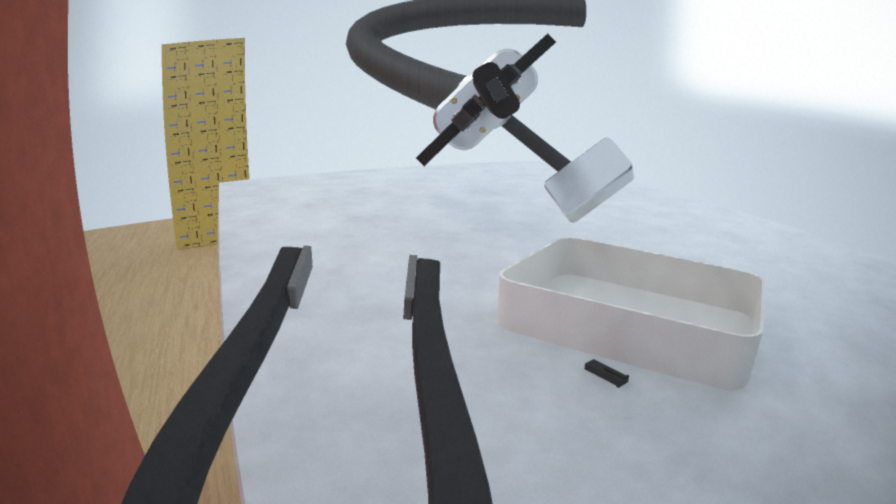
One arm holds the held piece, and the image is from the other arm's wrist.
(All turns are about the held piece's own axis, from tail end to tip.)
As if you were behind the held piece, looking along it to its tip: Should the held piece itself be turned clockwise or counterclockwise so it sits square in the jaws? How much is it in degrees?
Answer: clockwise, 13°
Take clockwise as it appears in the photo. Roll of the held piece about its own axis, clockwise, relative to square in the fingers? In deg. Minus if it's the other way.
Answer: 13
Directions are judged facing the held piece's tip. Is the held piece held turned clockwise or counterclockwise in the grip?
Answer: clockwise
